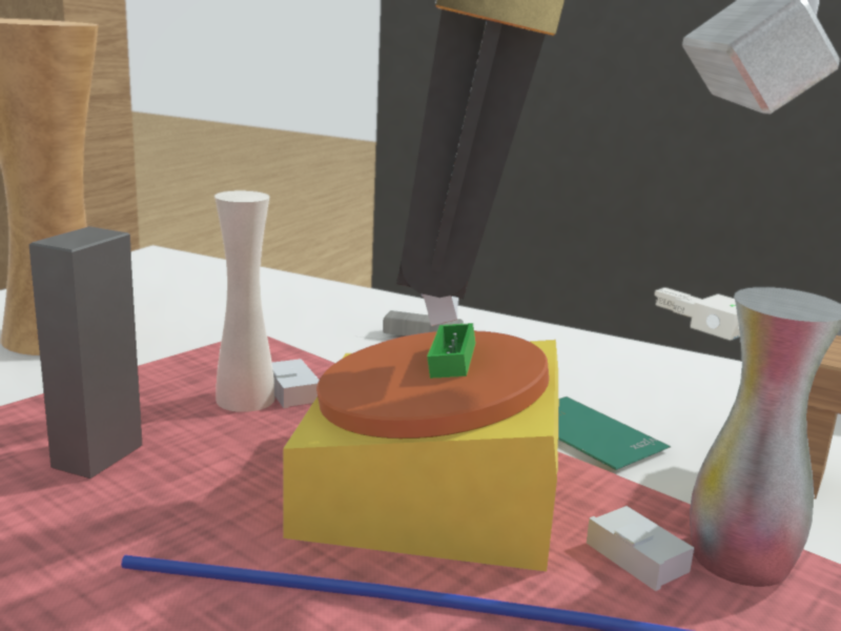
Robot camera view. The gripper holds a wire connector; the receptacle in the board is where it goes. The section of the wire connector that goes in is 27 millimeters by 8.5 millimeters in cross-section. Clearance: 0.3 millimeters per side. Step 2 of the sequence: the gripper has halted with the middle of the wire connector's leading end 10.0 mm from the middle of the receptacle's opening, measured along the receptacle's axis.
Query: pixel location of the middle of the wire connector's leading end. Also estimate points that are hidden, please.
(445, 312)
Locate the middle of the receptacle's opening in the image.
(451, 338)
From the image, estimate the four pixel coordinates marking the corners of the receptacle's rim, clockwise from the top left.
(443, 326), (469, 324), (460, 352), (431, 354)
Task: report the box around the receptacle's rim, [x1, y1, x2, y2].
[431, 324, 469, 354]
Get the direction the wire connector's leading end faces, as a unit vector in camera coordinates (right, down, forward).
[0.25, 0.94, 0.25]
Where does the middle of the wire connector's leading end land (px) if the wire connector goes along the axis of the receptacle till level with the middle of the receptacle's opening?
(448, 341)
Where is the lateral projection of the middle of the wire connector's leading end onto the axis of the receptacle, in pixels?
(447, 310)
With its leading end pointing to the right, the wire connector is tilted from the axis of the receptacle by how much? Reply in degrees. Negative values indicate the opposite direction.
7
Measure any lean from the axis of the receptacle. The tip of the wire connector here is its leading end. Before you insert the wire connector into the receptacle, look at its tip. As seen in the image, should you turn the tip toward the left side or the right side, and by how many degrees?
The left side, 7 degrees
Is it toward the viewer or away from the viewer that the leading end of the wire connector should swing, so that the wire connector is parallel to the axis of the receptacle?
Away
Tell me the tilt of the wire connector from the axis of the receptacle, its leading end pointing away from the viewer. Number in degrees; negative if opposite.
-3
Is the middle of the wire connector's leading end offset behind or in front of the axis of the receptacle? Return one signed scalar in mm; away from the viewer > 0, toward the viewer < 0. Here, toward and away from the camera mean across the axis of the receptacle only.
-1.9
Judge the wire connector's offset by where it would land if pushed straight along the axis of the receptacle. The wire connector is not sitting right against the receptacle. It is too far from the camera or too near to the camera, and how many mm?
Too near to the camera, by 1.9 mm.
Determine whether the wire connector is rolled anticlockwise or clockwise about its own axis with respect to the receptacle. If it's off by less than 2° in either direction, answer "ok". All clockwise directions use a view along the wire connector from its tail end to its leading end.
Anticlockwise
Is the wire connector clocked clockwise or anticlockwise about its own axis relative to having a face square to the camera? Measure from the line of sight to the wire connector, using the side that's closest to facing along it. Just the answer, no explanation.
Clockwise
